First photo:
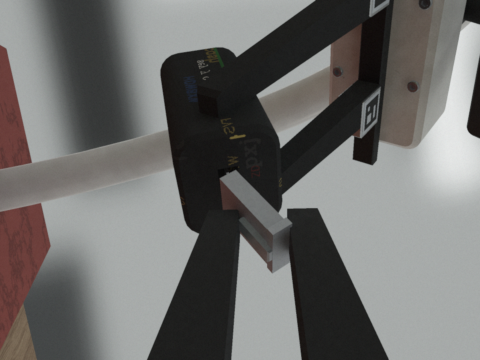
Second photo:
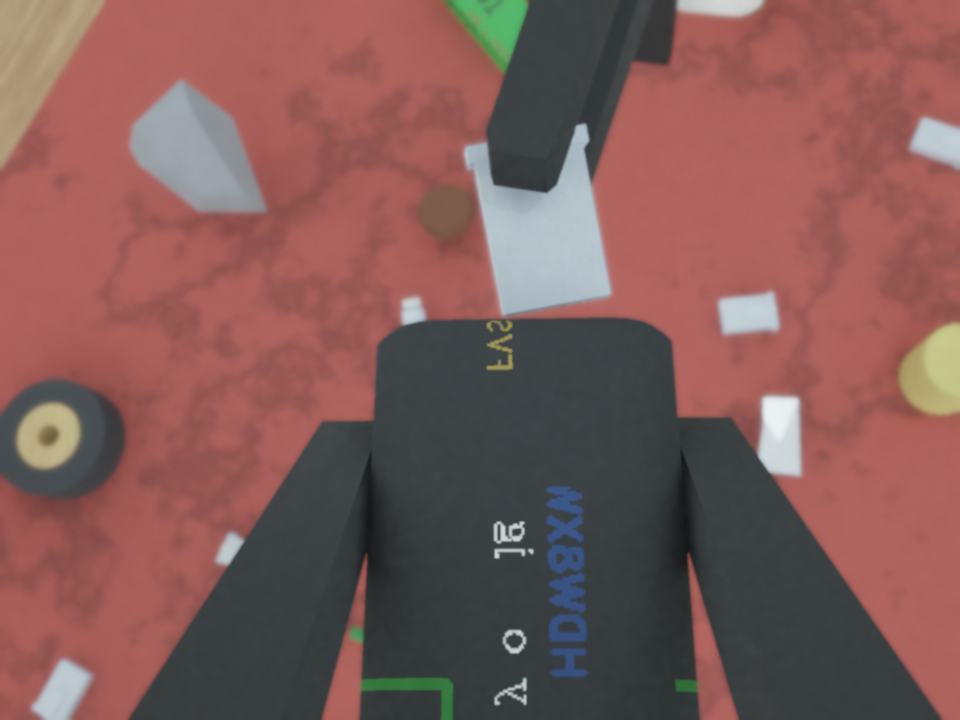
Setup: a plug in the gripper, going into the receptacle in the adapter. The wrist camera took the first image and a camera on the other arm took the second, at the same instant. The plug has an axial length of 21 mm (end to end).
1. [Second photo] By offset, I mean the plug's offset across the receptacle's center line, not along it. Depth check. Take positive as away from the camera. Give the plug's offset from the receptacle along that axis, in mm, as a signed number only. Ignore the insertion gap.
+1
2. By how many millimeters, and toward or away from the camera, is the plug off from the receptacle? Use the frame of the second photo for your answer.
1 mm away from the camera.
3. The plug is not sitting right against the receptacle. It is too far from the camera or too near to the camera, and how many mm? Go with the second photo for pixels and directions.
Too far from the camera, by 1 mm.
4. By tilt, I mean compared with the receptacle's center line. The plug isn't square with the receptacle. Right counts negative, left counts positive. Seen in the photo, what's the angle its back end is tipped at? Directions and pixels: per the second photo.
10°
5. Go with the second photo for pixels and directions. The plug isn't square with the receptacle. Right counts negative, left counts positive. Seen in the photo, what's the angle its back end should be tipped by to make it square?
-10°
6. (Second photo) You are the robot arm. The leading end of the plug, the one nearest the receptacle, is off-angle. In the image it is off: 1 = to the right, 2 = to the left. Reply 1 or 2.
1
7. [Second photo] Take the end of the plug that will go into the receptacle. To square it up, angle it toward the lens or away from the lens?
Toward the lens
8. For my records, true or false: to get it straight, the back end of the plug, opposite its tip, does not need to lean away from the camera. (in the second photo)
False
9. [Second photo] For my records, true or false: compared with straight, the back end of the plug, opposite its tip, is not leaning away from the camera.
True
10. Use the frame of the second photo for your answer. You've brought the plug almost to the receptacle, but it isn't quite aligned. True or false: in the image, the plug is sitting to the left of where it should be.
False
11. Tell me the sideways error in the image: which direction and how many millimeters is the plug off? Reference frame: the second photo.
Right, 5 mm
